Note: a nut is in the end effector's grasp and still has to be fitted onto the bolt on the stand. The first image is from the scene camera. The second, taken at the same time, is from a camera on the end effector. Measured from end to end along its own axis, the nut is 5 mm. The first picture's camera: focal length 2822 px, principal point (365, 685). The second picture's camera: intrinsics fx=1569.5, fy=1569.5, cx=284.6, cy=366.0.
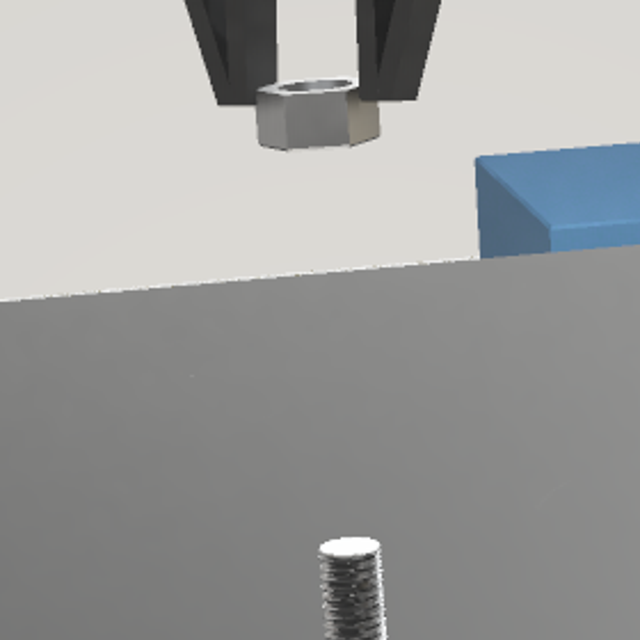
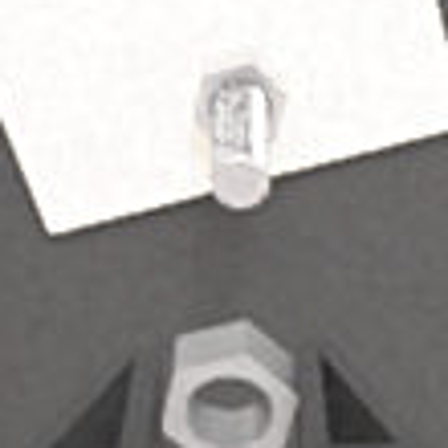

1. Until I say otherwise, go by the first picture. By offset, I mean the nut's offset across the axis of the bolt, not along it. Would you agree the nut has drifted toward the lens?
No
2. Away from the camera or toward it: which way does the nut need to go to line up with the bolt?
toward
